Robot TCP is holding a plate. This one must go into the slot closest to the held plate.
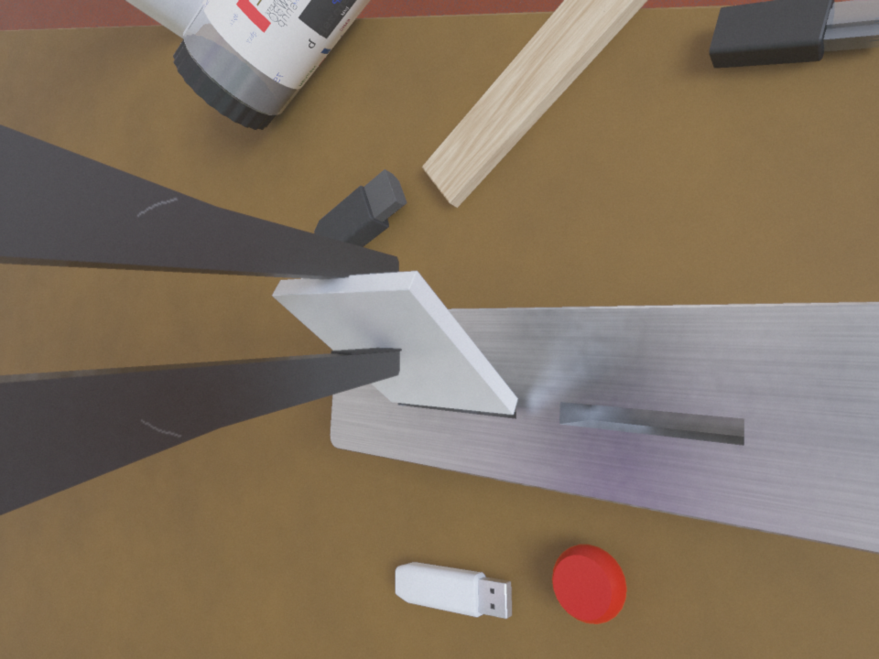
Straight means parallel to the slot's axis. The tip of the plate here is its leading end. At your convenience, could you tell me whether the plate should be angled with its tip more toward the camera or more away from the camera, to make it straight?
Toward

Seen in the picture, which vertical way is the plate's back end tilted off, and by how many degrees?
Up, 29°

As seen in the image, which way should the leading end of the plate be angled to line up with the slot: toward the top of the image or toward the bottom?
top

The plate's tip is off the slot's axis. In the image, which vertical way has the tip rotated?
Down

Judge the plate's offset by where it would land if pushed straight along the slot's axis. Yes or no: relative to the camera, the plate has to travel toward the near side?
No
